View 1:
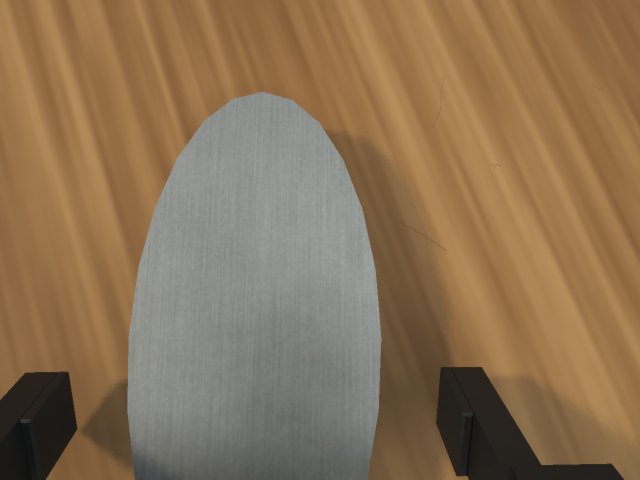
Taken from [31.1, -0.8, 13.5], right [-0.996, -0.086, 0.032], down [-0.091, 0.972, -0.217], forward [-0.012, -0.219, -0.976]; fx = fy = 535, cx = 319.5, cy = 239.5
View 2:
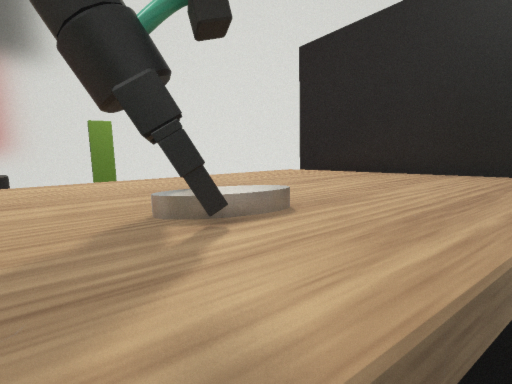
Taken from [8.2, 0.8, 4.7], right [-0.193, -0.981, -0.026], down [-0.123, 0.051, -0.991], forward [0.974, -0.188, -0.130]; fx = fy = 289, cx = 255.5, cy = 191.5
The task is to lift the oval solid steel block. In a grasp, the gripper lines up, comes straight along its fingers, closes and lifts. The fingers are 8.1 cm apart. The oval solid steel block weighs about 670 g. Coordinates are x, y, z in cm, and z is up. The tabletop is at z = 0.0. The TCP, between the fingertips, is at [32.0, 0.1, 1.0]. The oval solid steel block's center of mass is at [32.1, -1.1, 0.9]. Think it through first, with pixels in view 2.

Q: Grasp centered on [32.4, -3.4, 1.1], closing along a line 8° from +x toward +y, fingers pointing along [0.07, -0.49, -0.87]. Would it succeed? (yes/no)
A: Open fingertips: [238, 190] and [268, 202]
Their height above the table: 1.1 cm
Way in: clear.
The fingers overlap it by 1.2 cm from their tips.
Width at the pads: 5.2 cm
Once gripped, the pads press on it about 5° from head-on.
Weight: about 670 g
Center of mass: [224, 200]
The pads can hold that.
Answer: yes
